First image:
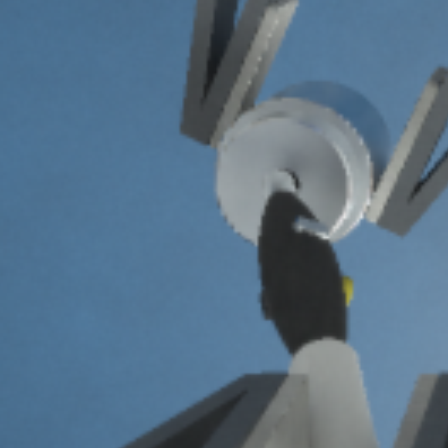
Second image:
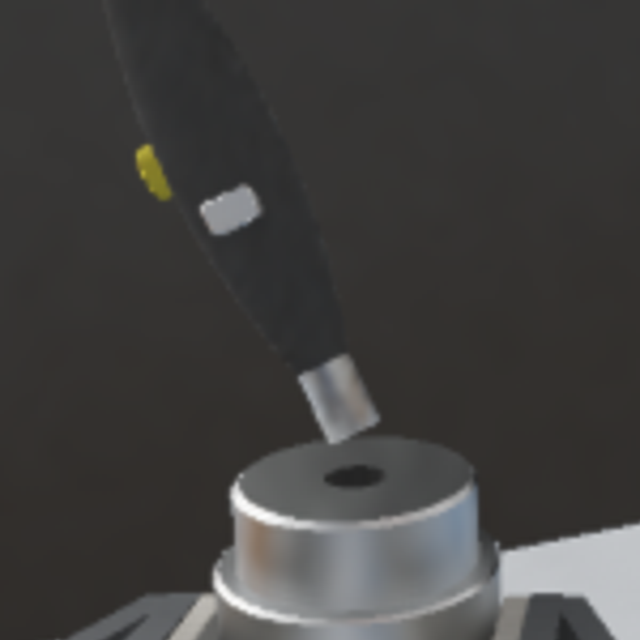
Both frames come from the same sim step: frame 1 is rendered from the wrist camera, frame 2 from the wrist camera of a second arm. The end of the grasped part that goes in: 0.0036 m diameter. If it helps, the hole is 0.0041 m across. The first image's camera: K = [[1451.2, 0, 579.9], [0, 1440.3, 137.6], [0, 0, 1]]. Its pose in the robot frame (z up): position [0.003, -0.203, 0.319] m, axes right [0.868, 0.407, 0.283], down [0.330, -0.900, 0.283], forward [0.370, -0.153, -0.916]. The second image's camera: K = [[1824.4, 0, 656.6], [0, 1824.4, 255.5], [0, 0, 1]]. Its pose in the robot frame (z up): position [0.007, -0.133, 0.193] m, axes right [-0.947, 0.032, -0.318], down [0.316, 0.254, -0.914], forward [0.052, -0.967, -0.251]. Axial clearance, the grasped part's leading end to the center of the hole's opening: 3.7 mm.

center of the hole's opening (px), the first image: (282, 186)

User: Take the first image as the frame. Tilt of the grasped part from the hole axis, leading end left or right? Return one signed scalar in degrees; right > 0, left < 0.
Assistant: -18
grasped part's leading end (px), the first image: (277, 182)

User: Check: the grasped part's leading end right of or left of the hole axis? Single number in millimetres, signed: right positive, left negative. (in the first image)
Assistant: 0.2
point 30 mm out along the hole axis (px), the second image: (335, 32)
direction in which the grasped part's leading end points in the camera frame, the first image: [-0.30, -0.47, 0.83]
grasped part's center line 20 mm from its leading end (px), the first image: (301, 277)
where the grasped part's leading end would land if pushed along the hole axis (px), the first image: (283, 176)
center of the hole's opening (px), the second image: (355, 476)

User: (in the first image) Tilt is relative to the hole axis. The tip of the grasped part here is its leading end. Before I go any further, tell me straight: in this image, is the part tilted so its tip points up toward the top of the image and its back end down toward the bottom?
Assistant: Yes
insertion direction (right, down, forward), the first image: [0.01, -0.16, 0.99]
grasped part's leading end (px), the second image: (355, 431)
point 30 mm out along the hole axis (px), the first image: (217, 246)

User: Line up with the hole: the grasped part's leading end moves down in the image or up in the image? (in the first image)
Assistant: down
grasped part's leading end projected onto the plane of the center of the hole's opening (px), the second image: (357, 483)
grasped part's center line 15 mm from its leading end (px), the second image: (257, 226)

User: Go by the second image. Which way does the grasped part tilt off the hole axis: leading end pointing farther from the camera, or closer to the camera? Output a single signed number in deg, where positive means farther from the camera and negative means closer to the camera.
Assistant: -14

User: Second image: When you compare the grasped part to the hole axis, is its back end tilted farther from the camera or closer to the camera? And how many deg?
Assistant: 14° farther

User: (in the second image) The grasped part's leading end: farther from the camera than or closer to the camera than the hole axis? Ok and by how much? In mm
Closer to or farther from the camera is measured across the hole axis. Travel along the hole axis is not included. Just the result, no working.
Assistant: 1.2 mm closer

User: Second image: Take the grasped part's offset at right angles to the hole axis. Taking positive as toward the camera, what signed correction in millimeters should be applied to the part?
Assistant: -1.2 mm
